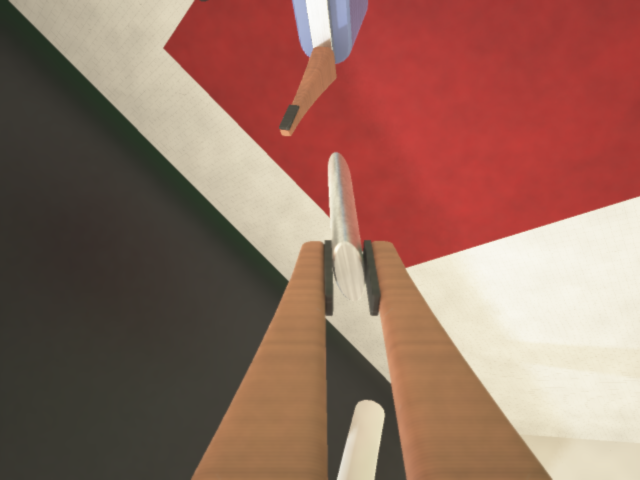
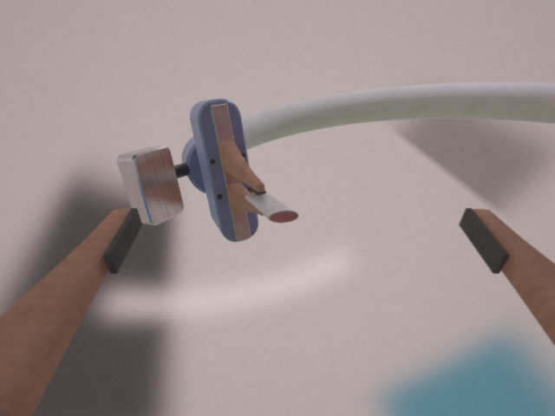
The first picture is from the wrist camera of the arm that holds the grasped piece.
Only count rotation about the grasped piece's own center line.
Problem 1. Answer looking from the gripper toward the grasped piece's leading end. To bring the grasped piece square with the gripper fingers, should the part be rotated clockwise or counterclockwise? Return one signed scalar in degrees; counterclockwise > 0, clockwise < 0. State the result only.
-11.3

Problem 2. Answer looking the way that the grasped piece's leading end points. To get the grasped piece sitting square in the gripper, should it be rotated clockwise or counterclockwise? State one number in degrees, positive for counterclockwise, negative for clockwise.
-11.3

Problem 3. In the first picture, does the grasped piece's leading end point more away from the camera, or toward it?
Away

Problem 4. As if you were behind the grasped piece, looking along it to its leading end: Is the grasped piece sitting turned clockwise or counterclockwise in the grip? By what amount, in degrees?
11.3 degrees counterclockwise

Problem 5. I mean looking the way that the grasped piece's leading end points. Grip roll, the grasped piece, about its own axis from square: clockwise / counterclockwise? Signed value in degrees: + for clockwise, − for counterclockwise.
-11.3
